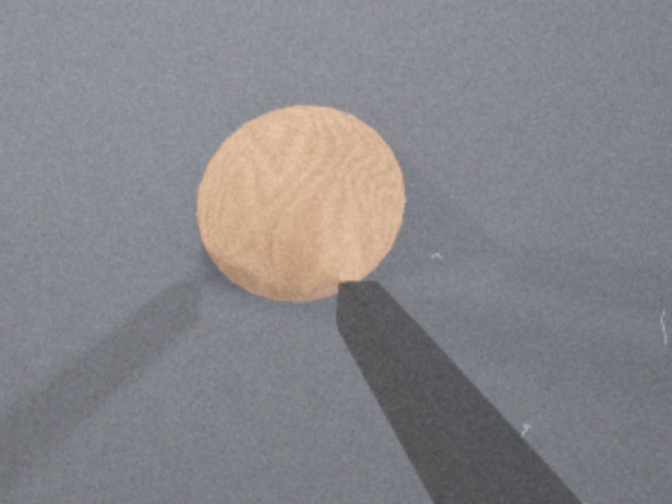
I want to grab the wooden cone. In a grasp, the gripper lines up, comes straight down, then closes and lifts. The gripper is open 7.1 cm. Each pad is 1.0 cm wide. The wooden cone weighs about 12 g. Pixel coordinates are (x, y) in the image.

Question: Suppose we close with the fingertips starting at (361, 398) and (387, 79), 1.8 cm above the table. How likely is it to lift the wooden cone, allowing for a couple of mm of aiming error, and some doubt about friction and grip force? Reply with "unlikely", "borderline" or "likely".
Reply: unlikely
